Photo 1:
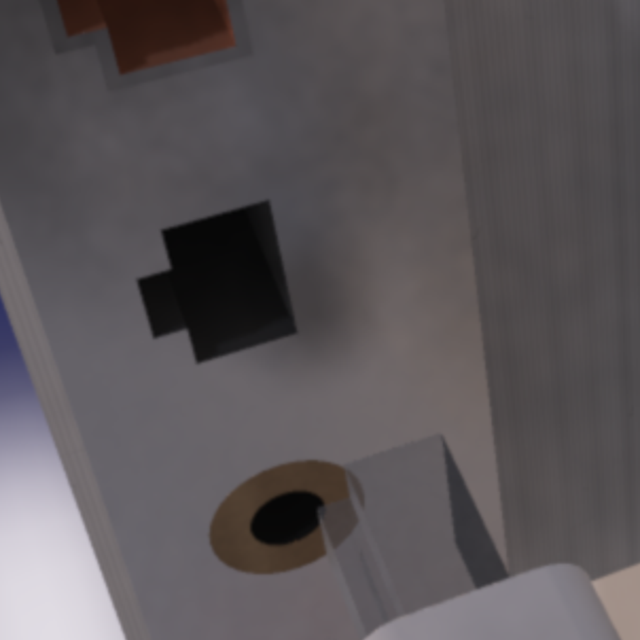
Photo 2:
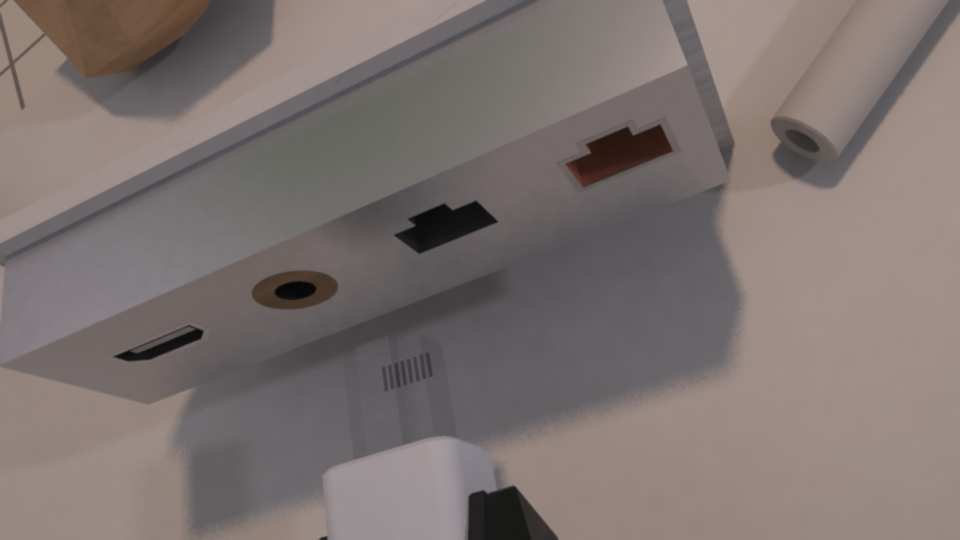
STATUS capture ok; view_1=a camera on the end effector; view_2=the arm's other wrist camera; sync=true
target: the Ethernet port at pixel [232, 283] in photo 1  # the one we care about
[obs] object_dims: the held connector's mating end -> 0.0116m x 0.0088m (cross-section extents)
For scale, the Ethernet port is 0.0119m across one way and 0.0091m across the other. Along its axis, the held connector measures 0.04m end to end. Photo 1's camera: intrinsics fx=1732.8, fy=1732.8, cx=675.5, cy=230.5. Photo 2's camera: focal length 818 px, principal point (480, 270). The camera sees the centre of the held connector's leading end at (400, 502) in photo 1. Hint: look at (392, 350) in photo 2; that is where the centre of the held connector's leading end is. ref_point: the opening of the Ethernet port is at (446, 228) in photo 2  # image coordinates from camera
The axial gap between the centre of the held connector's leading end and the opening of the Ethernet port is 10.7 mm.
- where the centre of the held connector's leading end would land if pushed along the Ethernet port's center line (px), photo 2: (381, 280)
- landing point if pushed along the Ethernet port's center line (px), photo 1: (354, 398)
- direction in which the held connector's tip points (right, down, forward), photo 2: [-0.17, -0.88, 0.43]

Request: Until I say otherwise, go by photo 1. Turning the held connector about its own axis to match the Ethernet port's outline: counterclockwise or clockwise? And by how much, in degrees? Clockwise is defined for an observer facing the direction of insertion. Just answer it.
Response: 0°

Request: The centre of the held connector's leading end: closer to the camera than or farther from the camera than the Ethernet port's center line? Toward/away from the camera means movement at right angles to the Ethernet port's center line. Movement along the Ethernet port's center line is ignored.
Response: farther

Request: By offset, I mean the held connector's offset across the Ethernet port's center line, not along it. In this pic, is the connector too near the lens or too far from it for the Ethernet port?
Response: Too far
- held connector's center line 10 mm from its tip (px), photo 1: (450, 615)
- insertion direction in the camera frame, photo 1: [-0.42, -0.60, 0.69]
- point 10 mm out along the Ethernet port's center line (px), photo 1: (271, 384)

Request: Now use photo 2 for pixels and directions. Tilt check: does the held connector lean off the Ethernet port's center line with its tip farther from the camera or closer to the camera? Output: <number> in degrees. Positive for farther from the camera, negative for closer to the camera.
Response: -1
